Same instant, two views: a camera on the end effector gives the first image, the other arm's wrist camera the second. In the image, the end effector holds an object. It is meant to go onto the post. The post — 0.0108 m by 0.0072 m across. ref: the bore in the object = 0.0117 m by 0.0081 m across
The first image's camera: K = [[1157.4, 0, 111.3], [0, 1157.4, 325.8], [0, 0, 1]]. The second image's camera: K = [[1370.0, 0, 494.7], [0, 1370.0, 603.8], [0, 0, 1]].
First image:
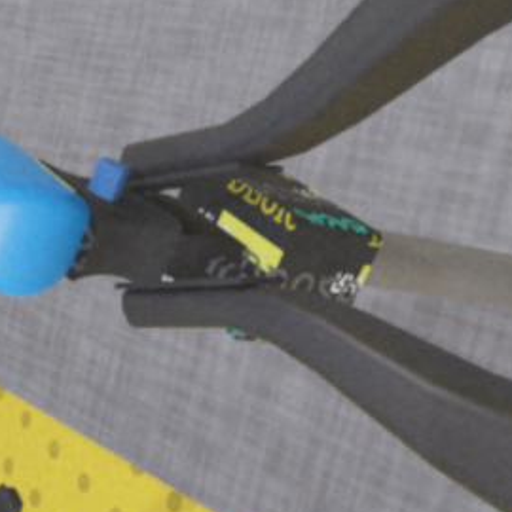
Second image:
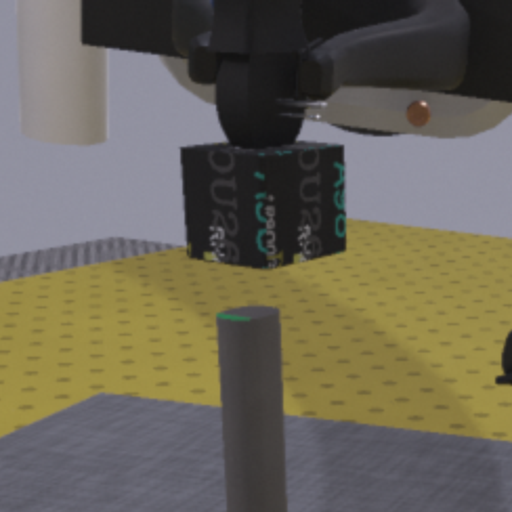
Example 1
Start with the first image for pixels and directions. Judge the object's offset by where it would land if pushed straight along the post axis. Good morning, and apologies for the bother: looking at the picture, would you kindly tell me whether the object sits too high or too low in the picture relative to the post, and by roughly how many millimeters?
Too low, by 2 mm

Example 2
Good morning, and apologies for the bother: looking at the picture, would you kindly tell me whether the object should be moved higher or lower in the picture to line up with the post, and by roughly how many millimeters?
Higher, by 2 mm

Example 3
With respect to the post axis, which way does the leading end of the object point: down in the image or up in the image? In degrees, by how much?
0°

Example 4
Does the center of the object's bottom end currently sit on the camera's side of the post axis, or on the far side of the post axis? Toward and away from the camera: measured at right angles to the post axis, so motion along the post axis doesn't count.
Camera's side

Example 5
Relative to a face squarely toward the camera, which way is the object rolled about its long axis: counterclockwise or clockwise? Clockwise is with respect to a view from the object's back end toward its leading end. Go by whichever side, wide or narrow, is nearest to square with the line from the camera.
Clockwise

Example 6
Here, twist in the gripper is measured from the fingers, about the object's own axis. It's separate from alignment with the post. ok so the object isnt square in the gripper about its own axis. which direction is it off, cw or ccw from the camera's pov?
cw

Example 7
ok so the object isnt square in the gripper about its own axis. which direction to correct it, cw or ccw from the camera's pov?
ccw

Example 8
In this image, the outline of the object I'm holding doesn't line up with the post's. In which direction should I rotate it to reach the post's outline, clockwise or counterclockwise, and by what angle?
Counterclockwise, 3°.

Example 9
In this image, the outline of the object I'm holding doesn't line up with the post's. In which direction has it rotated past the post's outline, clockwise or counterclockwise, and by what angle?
Clockwise, 3°.
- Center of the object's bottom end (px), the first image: [306, 258]
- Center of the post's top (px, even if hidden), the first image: [318, 248]
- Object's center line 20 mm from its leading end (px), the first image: [191, 240]
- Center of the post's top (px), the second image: [248, 312]
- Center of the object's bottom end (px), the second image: [268, 254]
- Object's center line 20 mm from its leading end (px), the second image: [262, 114]
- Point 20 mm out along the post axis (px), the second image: [242, 173]
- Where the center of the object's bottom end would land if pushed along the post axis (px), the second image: [270, 306]
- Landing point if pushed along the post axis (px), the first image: [346, 264]
